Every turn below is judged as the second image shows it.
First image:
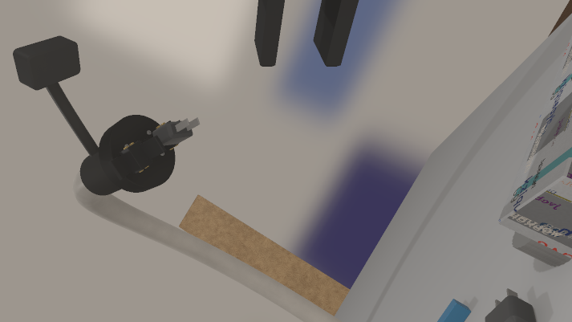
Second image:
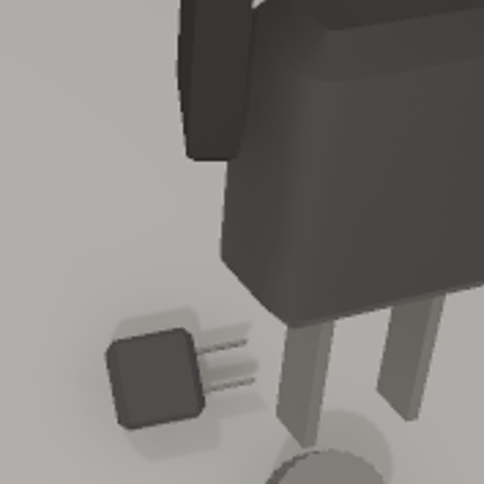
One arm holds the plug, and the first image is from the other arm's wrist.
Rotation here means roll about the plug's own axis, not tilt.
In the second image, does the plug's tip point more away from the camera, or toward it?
Away
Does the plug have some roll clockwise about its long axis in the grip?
No
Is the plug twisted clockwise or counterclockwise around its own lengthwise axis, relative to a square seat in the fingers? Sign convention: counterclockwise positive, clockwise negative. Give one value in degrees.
21
